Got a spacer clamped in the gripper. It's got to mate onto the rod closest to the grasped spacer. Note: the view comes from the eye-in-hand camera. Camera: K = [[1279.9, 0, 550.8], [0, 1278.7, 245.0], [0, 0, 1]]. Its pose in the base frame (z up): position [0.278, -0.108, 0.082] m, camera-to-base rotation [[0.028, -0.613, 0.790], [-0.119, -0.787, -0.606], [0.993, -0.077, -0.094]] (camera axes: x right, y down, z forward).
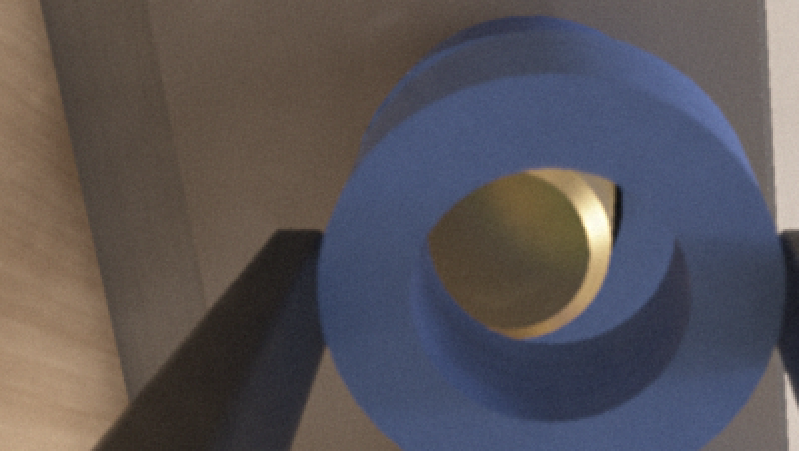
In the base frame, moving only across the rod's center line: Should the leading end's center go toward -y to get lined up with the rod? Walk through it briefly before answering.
Move to the right ≈ -4.0 mm, along [-0.12, -0.33, 0.94]
Move away from the viewer ≈ 6.0 mm, along [-0.32, -0.88, -0.35]
y: -4.0 × -0.33 + 6.0 × -0.88 = -4.0 mm
Final answer: yes
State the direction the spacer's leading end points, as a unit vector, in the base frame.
[0.97, -0.25, -0.06]
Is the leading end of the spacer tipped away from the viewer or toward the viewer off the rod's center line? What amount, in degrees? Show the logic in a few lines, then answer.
If it were straight, the spacer would be seen about 18° from end-on
It's seen about 22° from end-on
Its back end leans 22 - 18 = 4° away from the viewer, so its leading end points toward the viewer
Final answer: 4° toward
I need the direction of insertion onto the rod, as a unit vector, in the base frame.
[0.94, -0.34, 0.00]
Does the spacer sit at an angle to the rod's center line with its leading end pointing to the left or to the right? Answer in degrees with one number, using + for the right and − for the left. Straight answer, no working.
-5
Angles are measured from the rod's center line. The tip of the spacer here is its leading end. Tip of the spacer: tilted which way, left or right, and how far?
5° to the left
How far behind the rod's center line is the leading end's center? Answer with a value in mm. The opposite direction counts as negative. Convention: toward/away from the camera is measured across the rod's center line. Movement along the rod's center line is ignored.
-6.0
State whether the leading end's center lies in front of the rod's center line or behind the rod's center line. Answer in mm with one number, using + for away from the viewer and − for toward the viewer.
-6.0
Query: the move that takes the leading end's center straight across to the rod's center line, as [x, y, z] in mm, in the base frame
[-1.4, -4.0, -5.8]
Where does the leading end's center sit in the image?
x=551, y=233
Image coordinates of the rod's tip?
x=506, y=251
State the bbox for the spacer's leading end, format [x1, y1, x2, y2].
[344, 31, 757, 411]
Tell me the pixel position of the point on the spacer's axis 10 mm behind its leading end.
x=551, y=274
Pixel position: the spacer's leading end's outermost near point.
x=607, y=36
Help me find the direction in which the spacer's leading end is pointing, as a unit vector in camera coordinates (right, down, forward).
[0.00, -0.39, 0.92]
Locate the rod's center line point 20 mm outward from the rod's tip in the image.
x=484, y=319
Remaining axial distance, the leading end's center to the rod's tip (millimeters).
8.6 mm
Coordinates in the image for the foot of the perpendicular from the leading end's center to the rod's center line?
x=498, y=277
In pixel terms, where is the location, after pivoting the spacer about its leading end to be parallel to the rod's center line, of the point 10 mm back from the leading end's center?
x=544, y=265
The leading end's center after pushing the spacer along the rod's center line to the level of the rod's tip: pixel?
x=556, y=208
